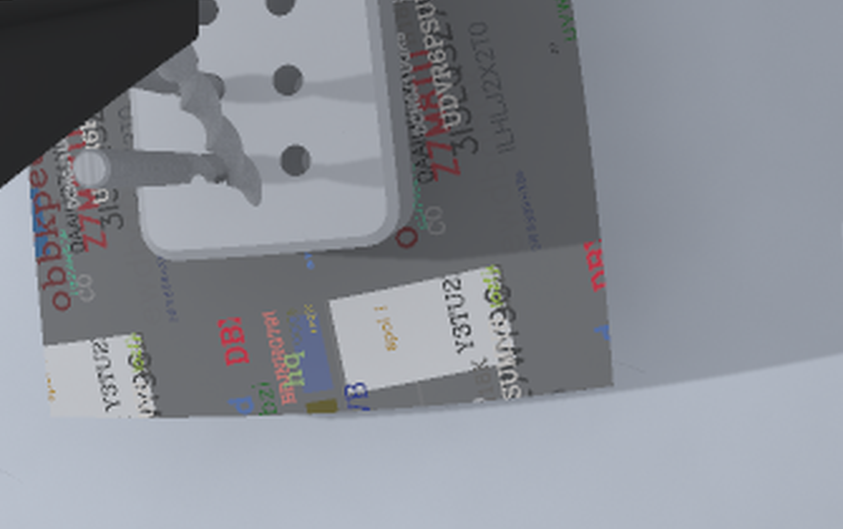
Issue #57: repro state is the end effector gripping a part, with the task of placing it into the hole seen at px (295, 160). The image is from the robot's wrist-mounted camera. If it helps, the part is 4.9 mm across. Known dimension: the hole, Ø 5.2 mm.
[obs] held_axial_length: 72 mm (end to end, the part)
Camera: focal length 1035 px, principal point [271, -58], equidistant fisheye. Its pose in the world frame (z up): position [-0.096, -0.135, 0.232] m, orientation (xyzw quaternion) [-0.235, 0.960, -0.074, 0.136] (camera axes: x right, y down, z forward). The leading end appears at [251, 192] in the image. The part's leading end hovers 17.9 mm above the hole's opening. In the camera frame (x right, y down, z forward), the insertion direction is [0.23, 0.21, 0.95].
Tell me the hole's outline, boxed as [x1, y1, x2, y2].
[280, 145, 310, 176]
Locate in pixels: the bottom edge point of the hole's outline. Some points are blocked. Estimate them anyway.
[295, 176]
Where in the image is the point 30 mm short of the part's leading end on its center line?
[199, 102]
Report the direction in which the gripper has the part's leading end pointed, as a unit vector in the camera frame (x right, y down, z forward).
[0.19, 0.58, 0.79]
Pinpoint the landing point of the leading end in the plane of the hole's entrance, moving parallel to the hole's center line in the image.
[277, 189]
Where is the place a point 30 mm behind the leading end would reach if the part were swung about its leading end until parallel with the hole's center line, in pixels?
[189, 199]
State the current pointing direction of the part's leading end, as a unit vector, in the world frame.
[-0.18, 0.35, -0.92]
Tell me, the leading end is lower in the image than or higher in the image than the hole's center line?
lower
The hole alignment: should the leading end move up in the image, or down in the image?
up
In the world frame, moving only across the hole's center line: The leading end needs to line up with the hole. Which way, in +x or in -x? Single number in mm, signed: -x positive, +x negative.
0.3
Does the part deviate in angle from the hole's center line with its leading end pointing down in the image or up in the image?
down
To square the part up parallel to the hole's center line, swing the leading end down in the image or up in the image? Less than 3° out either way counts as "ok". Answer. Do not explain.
up
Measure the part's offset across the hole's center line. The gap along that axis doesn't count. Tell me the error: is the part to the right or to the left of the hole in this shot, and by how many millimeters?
To the left, 3.0 millimeters
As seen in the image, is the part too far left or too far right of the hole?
Too far left
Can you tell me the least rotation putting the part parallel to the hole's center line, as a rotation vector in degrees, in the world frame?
[-21, -11, 0]
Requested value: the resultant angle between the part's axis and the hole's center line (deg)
23°
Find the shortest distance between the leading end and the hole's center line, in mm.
5.6 mm
